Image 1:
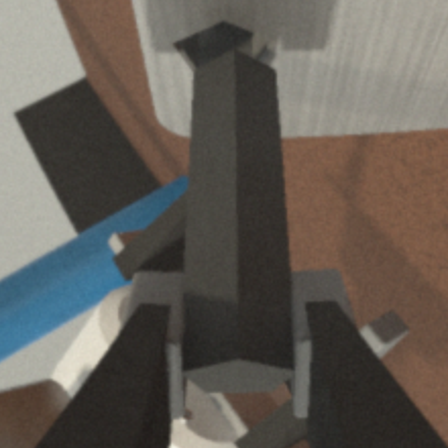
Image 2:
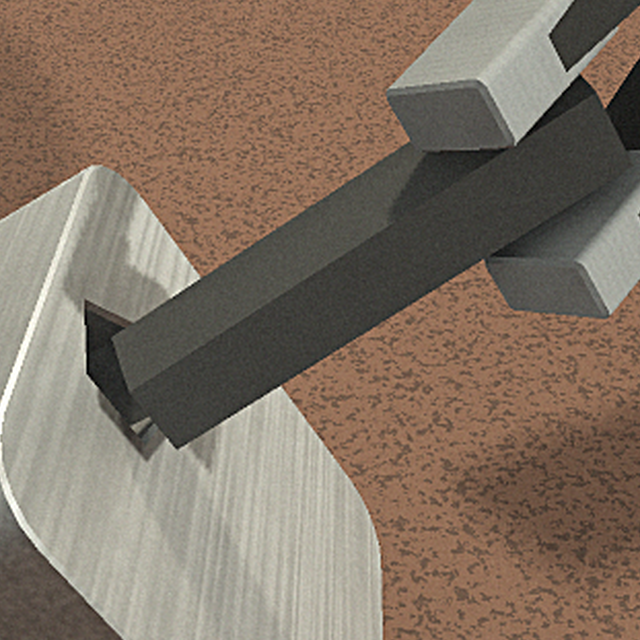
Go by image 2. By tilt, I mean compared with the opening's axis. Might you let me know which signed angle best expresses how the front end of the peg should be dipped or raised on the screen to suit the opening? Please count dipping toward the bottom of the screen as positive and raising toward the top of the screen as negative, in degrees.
-6°
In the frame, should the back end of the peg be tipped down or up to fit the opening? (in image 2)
down
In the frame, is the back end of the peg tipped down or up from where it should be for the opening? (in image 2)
up
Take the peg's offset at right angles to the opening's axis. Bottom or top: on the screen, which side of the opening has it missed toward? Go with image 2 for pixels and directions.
bottom
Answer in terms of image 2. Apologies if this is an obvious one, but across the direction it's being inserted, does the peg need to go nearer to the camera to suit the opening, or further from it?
further
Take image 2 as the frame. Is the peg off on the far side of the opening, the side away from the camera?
No
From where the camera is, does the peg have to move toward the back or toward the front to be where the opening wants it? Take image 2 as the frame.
back
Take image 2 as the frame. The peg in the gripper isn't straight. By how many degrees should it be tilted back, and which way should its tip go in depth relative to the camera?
11°, tip away from the camera
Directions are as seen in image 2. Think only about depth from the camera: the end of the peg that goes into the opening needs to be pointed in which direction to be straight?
Away from the camera
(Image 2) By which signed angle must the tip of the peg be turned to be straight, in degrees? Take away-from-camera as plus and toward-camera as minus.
+11°
